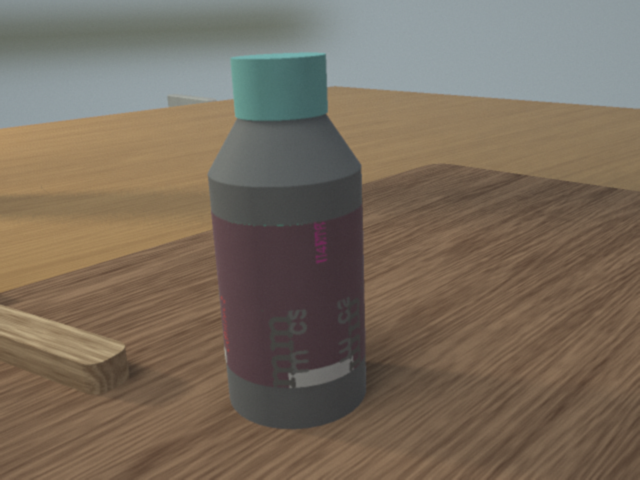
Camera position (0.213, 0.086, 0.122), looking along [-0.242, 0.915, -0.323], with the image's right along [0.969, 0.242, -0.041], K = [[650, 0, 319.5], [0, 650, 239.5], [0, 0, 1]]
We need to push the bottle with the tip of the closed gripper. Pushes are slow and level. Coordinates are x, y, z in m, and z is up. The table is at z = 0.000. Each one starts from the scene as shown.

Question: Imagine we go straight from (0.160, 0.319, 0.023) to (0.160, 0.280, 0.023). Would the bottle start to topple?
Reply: No

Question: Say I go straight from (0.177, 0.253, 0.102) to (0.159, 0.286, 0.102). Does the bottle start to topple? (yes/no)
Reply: yes

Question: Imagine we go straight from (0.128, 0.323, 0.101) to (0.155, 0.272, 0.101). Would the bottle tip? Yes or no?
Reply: Yes
